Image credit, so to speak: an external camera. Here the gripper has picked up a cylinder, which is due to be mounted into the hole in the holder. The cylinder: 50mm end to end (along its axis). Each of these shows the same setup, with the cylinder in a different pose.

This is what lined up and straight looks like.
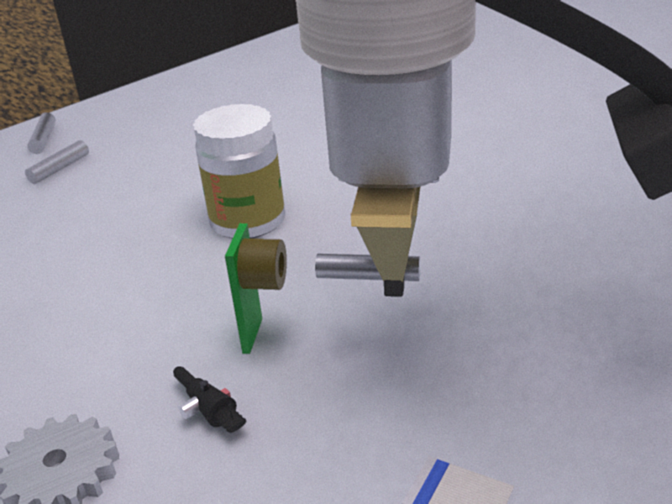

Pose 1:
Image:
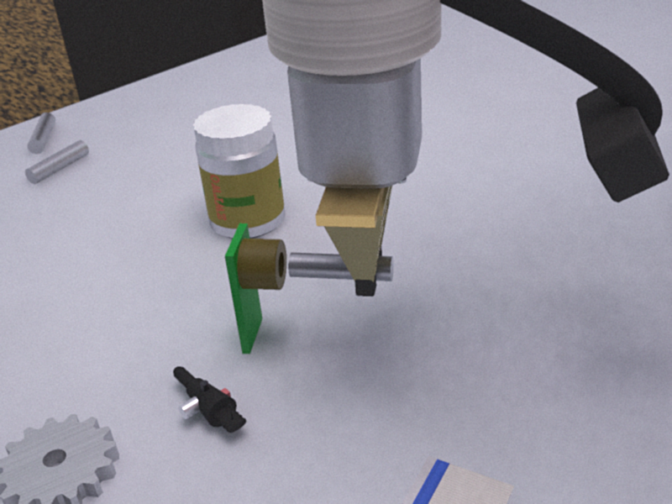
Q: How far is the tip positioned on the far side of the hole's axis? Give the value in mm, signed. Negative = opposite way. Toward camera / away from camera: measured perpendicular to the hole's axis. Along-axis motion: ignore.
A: -0.1

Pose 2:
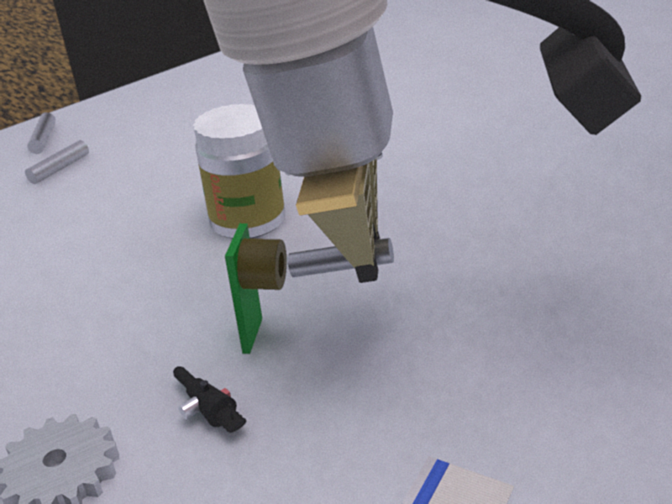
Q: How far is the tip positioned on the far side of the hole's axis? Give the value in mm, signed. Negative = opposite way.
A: -1.8

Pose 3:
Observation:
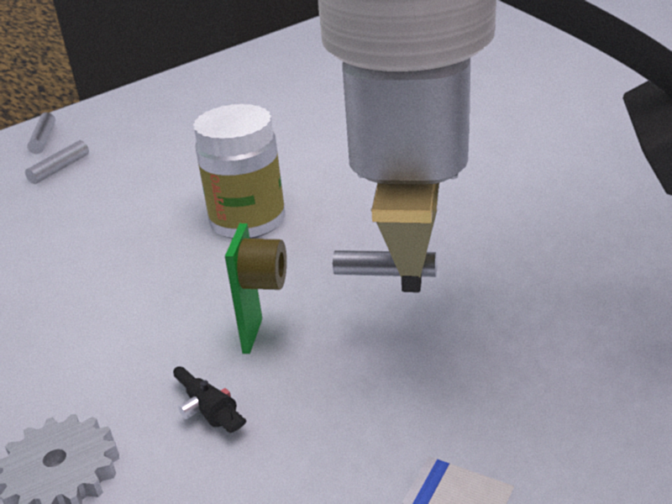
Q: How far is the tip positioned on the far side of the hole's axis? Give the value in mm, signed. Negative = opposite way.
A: +5.8

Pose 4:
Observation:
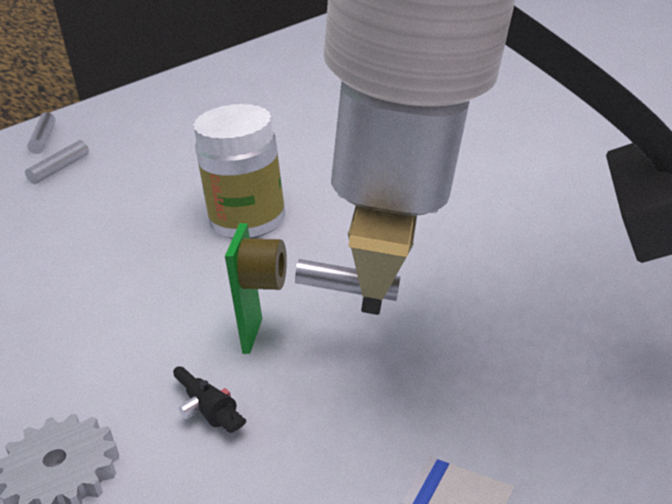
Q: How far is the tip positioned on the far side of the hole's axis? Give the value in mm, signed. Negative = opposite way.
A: -3.8

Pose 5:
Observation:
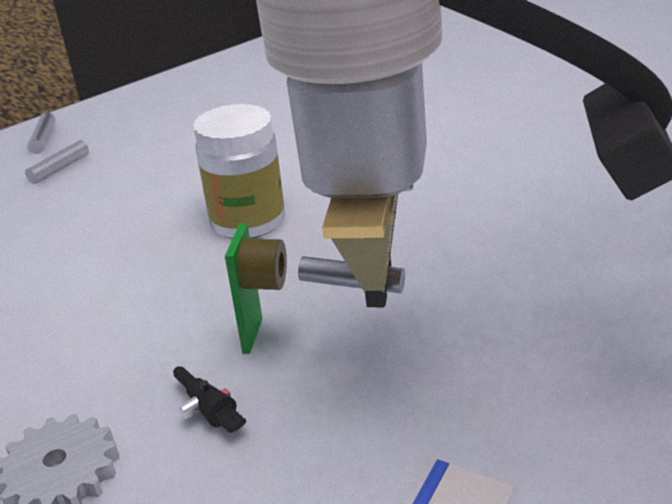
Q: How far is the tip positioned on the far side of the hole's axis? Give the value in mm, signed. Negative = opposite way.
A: -3.5
